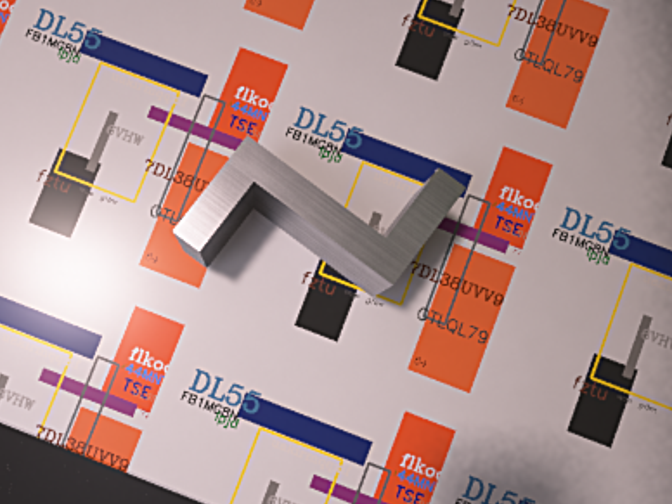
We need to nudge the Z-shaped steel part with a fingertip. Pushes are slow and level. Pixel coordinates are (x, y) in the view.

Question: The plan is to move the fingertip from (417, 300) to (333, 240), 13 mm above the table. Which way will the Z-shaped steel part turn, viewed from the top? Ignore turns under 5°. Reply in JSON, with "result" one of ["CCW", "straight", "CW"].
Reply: {"result": "straight"}
